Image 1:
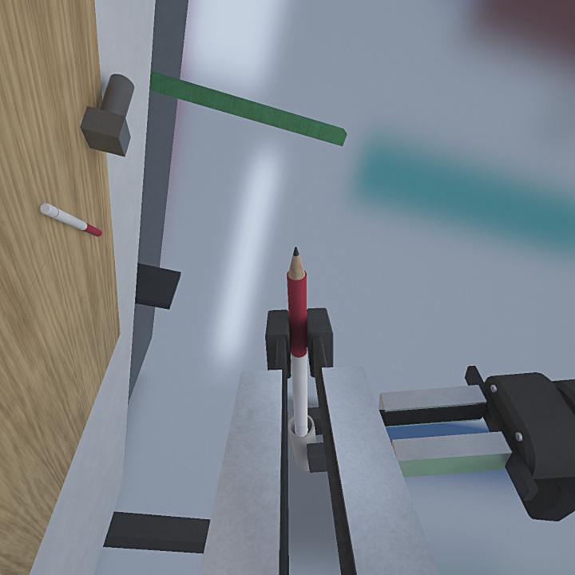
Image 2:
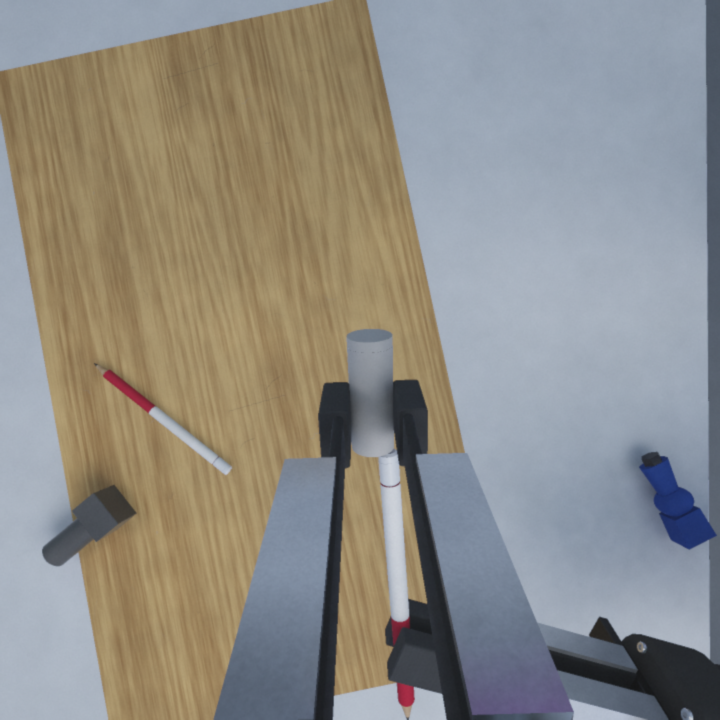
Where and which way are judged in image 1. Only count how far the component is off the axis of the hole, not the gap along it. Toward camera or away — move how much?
6 mm away from the camera.

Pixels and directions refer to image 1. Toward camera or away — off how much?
6 mm toward the camera.

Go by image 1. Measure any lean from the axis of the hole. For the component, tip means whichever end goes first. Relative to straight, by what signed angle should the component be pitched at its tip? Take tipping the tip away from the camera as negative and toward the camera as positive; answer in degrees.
+3°

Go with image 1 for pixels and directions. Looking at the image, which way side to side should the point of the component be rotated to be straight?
Right

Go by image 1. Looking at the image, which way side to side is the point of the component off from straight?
Left

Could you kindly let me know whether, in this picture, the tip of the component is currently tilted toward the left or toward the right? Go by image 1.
The tip is tilted toward the left.
